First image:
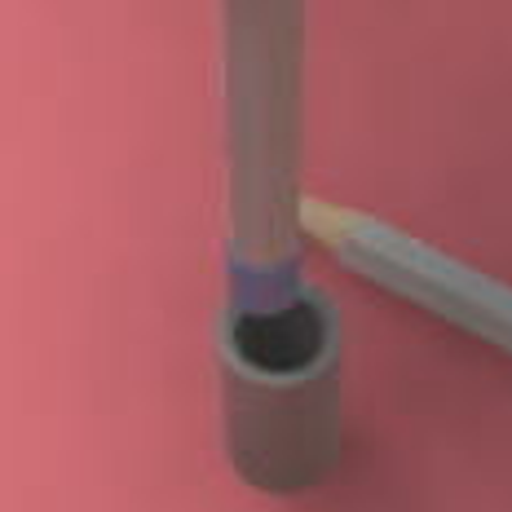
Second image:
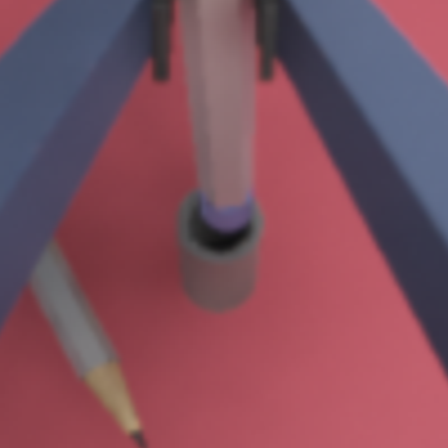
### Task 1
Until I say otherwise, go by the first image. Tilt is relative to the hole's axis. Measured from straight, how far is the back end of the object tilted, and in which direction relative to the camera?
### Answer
2°, away from the camera

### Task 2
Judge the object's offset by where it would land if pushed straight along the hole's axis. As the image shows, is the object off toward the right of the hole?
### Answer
No

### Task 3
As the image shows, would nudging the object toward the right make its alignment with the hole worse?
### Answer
No
